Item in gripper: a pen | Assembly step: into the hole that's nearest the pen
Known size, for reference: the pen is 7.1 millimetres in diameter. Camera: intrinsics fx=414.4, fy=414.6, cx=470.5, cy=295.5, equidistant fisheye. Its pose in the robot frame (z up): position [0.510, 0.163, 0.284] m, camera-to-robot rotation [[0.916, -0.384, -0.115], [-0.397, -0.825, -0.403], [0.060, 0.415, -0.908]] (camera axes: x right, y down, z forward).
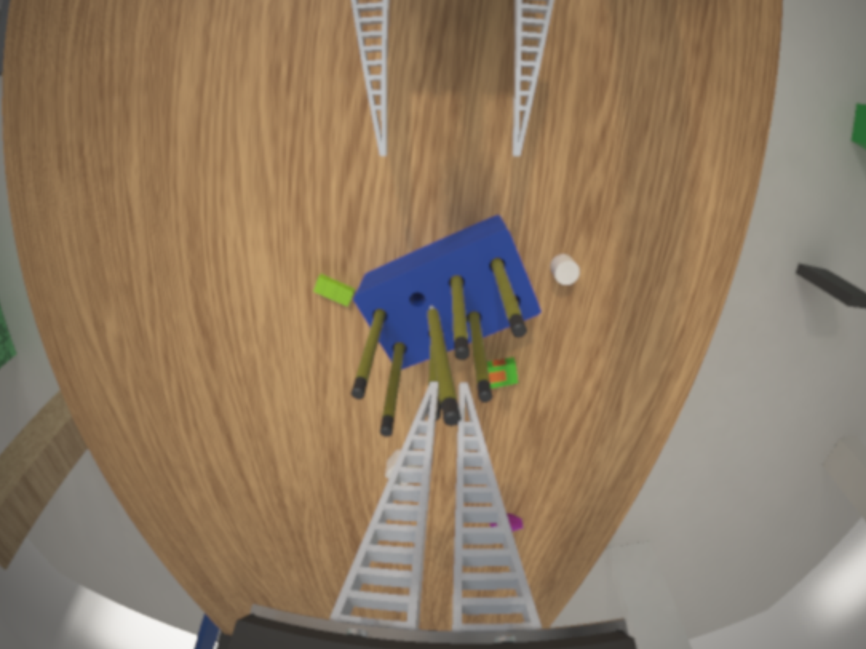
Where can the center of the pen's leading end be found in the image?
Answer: (431, 305)

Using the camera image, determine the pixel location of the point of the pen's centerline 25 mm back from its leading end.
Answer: (434, 321)

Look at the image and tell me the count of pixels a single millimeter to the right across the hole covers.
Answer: 1.5

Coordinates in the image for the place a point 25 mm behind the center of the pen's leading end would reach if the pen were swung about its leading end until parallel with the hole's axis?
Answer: (430, 324)

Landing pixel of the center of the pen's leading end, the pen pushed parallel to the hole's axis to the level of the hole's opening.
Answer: (431, 300)

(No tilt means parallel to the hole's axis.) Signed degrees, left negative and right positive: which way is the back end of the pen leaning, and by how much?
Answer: +5°

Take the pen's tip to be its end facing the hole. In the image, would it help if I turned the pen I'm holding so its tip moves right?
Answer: Yes

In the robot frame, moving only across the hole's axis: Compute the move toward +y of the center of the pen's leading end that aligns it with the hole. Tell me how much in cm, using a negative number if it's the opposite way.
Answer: 0.47

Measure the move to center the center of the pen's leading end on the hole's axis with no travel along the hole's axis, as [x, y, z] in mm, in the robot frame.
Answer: [-8.1, 4.7, 0.0]

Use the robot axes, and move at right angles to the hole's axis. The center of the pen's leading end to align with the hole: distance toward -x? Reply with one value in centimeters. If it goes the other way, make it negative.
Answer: 0.81

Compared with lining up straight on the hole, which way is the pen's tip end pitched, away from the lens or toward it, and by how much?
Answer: Away from the lens, 4°

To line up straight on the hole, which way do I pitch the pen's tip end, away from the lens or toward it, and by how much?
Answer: Toward the lens, 4°

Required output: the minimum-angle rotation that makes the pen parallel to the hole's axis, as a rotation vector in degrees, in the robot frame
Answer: [1, -6, 0]

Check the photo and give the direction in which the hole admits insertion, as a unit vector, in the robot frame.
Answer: [0.00, 0.00, -1.00]
